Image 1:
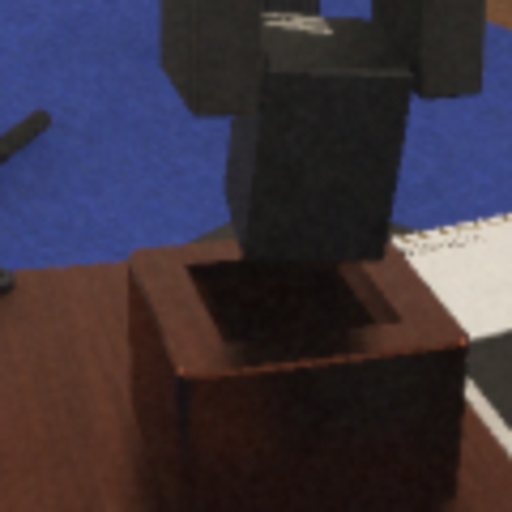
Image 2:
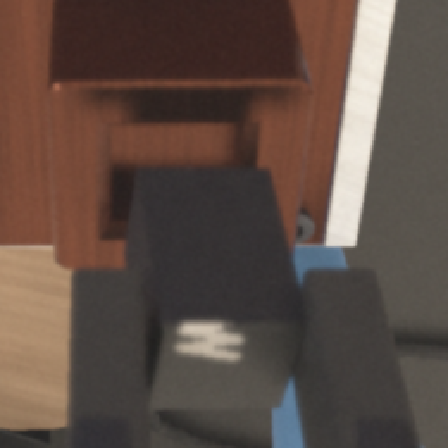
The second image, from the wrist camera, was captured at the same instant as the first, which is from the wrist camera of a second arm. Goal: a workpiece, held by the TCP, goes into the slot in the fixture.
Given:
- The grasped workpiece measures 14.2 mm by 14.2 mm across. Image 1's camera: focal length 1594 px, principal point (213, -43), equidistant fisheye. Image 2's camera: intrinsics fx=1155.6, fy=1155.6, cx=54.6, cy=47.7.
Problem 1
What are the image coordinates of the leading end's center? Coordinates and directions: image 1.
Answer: (300, 228)

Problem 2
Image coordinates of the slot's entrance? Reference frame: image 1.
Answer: (290, 293)

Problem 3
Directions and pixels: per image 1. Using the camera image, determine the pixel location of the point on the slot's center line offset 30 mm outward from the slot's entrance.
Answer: (295, 11)

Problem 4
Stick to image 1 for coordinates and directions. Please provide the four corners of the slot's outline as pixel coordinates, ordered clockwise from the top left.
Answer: (202, 269), (338, 255), (383, 317), (236, 334)

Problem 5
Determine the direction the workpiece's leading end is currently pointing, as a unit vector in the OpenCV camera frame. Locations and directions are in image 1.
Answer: [-0.10, 0.94, 0.32]

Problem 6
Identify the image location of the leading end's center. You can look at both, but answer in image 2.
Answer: (193, 208)

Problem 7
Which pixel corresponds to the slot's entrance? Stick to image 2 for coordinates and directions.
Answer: (176, 183)

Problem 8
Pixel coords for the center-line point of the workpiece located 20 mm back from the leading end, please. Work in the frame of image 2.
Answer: (222, 364)

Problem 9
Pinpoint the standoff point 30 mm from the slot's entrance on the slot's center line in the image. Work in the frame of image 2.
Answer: (193, 397)

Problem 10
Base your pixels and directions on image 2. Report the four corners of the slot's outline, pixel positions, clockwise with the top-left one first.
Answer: (111, 134), (245, 133), (237, 230), (112, 230)

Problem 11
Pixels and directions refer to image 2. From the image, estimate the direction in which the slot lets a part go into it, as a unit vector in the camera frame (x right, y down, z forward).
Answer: [0.03, -0.58, 0.81]

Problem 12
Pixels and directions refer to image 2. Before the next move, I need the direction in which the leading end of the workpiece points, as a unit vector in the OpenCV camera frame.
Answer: [-0.05, -0.66, 0.75]

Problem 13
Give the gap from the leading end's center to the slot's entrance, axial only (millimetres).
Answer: 6.2 mm

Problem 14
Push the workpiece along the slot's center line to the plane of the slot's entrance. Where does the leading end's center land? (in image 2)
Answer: (189, 171)

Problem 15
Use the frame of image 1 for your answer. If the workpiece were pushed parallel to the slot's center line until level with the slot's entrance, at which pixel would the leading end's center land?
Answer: (299, 283)

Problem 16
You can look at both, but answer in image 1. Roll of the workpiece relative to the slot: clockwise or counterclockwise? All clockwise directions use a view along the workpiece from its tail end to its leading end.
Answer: clockwise

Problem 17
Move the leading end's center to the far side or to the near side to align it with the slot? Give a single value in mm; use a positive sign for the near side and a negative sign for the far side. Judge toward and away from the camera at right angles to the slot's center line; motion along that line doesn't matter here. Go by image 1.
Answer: 2.3

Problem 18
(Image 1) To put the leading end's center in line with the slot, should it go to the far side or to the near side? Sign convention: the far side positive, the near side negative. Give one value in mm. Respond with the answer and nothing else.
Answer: -2.3

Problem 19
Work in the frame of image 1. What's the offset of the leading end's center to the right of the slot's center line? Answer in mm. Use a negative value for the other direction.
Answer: 0.9

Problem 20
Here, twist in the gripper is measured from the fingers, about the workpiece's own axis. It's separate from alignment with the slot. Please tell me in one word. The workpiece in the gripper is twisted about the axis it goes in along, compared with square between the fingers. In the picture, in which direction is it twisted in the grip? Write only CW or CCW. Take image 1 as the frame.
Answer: CW

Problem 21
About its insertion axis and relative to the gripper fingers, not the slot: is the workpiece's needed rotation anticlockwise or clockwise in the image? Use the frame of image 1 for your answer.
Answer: anticlockwise

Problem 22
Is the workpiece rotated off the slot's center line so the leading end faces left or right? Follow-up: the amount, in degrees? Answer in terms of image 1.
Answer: left, 6.0 degrees

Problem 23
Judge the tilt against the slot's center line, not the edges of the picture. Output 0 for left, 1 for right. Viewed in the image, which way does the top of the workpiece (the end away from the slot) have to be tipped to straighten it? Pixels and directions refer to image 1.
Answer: 0

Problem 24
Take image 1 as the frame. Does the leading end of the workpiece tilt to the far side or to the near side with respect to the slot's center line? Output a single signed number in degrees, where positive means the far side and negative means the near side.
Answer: 4.2

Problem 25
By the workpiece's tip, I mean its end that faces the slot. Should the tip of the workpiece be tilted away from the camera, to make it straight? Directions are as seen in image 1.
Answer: No

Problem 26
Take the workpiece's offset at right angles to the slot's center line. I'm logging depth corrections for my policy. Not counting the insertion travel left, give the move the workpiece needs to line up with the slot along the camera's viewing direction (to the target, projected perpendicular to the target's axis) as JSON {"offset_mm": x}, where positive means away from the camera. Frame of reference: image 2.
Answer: {"offset_mm": 1.8}

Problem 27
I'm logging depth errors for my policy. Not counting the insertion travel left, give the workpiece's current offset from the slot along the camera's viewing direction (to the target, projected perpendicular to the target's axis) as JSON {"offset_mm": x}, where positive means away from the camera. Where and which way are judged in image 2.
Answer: {"offset_mm": -1.8}
